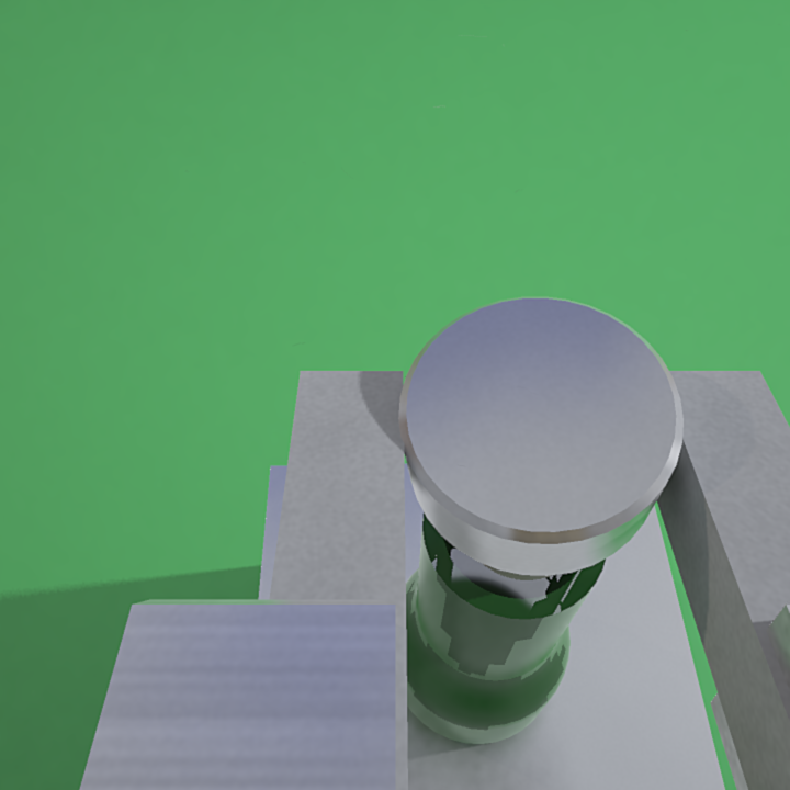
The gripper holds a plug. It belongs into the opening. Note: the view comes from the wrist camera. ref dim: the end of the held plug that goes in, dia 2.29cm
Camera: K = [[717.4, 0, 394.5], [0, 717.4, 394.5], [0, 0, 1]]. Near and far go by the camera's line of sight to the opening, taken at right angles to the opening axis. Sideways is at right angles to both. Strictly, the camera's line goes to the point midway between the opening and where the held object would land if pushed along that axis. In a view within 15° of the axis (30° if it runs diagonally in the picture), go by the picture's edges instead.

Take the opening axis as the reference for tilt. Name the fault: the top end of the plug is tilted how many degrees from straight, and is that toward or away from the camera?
7 degrees toward the camera

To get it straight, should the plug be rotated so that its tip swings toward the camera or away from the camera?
Toward the camera

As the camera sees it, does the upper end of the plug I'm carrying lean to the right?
No

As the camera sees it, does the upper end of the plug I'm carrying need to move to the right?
Yes

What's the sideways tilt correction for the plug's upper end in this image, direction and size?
Right, 4°

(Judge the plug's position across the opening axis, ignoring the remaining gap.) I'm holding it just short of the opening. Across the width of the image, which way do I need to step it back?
To the left.

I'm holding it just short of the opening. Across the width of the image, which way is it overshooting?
To the right.

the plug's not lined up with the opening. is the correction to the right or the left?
to the left
